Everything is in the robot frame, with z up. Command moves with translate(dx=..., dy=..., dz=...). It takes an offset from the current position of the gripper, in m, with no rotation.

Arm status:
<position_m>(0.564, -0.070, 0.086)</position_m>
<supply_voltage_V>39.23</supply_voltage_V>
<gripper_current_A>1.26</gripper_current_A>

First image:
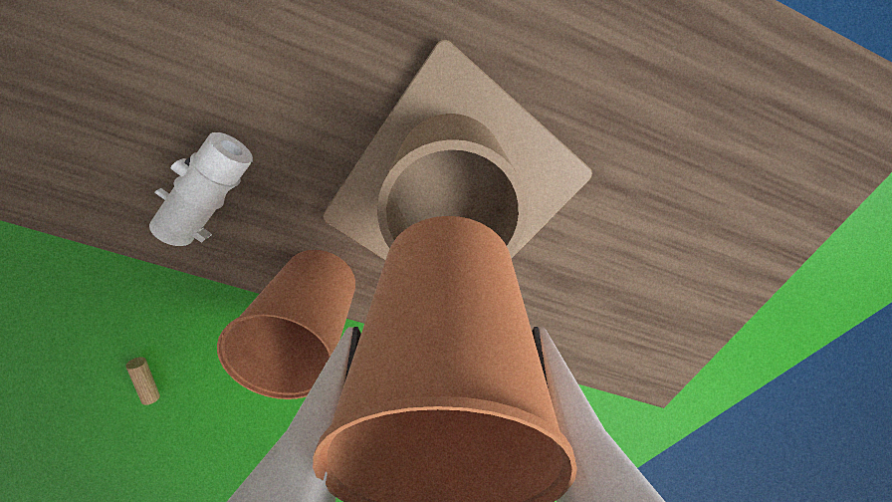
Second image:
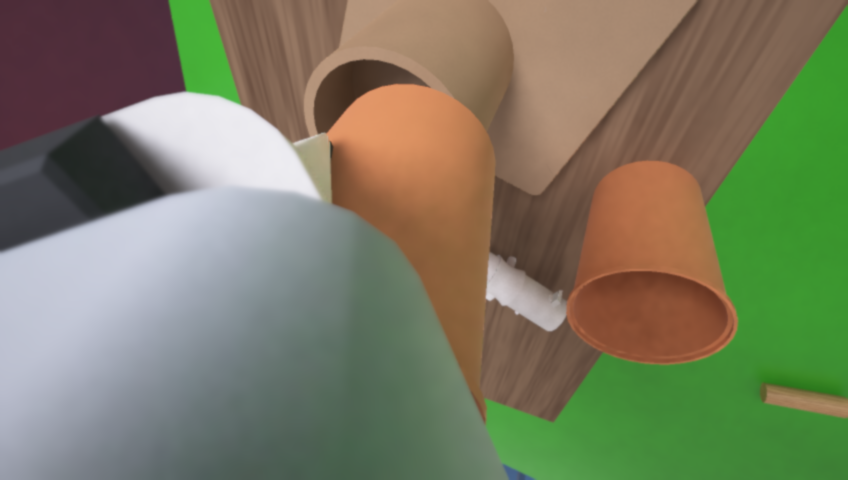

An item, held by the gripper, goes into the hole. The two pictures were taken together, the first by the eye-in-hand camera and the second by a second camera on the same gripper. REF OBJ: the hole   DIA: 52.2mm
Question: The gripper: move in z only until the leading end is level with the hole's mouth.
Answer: translate(dx=0.000, dy=0.000, dz=-0.014)
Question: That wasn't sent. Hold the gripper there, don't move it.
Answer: translate(dx=0.000, dy=0.000, dz=0.000)
